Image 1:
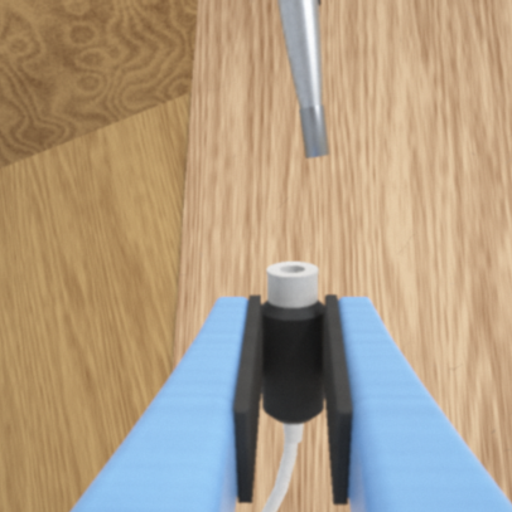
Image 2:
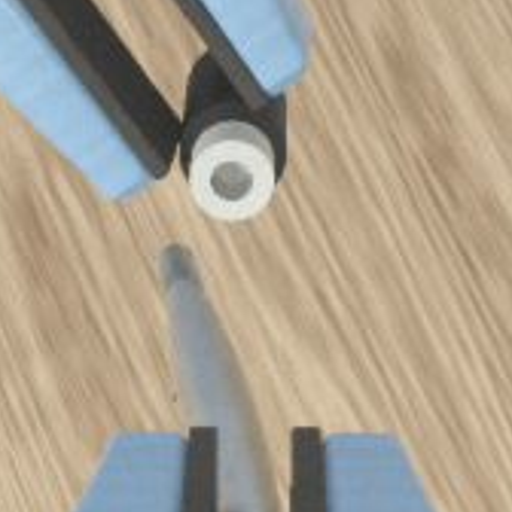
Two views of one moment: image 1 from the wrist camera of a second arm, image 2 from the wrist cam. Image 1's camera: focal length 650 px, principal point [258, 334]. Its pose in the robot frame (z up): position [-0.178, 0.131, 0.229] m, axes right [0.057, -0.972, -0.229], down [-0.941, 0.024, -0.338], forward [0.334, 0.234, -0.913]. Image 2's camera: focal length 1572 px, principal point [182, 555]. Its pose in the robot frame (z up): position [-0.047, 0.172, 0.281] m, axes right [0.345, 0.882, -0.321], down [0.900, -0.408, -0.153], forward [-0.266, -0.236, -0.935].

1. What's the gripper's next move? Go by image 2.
Swing the held fitting's rear end 10 degrees to the left, pivoting on its tip. Move the held fitting 0.5 cm to the right. Then slide it straight in.
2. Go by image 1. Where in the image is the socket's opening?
[292, 269]
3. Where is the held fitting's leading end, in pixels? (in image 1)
[317, 156]
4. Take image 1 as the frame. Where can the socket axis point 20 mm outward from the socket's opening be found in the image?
[291, 155]
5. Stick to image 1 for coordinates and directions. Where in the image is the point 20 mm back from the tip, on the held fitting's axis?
[300, 24]
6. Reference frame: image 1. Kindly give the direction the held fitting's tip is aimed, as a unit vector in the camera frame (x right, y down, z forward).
[0.16, 0.95, 0.28]
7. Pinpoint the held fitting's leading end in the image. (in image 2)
[175, 262]
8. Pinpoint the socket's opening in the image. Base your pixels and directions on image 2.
[231, 181]
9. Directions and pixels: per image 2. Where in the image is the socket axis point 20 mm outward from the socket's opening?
[228, 261]
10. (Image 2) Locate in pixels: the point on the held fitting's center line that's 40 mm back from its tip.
[238, 485]
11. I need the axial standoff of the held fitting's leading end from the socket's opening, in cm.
2.0 cm
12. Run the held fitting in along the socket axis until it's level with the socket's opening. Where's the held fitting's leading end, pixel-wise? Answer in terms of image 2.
[184, 181]
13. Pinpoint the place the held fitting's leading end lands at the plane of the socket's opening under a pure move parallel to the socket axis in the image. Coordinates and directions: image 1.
[316, 274]
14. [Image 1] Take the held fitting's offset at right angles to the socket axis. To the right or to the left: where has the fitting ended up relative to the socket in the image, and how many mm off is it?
To the right, 4 mm
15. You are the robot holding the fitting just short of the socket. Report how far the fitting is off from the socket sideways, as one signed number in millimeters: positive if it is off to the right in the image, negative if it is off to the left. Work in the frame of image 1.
+4 mm
